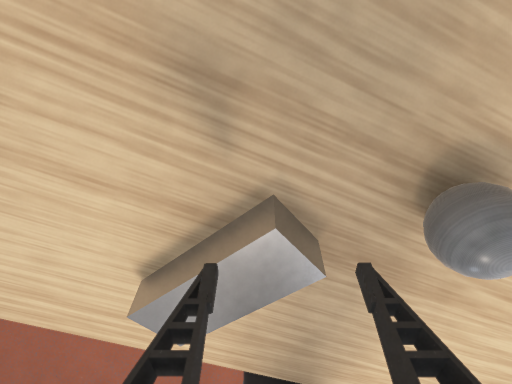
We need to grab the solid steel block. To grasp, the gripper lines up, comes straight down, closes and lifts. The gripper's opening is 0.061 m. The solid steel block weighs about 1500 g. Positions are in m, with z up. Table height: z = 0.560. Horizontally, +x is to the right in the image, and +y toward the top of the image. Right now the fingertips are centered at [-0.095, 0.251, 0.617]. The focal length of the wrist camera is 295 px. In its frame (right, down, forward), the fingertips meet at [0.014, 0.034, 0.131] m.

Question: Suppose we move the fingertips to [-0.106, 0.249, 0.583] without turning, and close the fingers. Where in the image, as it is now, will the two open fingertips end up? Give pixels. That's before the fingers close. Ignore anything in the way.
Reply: [206, 221] and [319, 220]

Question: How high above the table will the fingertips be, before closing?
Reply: 0.023 m

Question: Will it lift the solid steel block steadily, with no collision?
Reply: No

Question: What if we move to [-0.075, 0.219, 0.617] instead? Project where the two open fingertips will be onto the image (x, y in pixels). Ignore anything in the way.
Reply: [262, 310] and [384, 310]

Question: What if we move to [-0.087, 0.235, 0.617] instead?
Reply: [237, 290] and [366, 289]
